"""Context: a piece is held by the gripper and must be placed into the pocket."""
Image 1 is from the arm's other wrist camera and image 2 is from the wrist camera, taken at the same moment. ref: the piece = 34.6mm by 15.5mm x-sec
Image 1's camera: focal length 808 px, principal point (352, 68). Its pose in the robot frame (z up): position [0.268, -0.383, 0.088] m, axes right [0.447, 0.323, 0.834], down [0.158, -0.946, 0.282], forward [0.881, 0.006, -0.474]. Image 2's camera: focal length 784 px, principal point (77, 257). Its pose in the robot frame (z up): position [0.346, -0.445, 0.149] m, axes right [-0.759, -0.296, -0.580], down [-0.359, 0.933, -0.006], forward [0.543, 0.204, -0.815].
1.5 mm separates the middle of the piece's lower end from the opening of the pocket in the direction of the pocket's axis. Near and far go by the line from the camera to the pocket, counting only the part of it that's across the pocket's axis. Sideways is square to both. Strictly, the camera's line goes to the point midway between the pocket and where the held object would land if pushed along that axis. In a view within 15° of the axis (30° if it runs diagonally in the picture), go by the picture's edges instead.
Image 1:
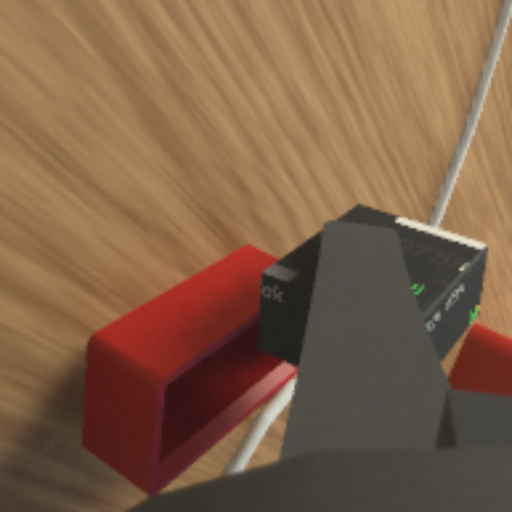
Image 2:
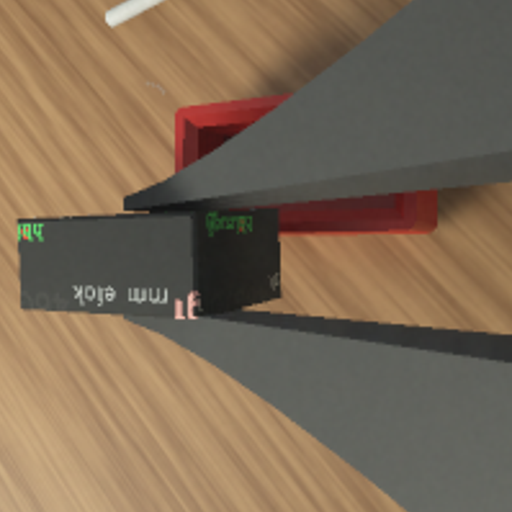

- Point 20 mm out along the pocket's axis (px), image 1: (328, 429)
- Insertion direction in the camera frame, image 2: [0.58, 0.01, 0.81]

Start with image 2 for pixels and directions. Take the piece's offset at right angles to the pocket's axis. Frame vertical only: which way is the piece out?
Toward the bottom
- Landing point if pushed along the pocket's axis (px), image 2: (196, 252)
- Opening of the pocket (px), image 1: (239, 376)
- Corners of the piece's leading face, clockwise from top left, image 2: (118, 216), (277, 211), (279, 294), (120, 288)
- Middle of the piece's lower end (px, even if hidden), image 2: (193, 252)
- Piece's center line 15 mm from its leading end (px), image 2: (149, 258)
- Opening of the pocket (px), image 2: (284, 163)

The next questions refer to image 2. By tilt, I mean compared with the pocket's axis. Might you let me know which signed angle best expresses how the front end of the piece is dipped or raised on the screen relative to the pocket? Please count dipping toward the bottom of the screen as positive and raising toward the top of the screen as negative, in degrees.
-5°

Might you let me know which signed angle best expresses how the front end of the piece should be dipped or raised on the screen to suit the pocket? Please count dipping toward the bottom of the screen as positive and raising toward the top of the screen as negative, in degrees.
+5°
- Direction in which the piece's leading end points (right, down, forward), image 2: [0.62, -0.07, 0.78]
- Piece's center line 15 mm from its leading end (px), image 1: (378, 295)
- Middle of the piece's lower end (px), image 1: (310, 269)

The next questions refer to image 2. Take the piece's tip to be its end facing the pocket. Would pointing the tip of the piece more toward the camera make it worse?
Yes

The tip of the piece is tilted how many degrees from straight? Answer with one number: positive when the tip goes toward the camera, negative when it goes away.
+2°

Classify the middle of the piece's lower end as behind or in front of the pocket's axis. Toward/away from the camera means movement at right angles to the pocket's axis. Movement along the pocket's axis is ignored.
Behind

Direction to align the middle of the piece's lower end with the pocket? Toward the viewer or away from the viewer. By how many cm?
1.43 cm toward
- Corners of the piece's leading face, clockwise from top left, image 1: (261, 272), (355, 206), (349, 267), (257, 344)
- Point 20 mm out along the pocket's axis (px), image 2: (237, 150)
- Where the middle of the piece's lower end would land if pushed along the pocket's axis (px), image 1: (303, 266)

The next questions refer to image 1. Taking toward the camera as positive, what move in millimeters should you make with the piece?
2.6 mm

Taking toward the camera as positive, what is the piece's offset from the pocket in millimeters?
-2.6 mm
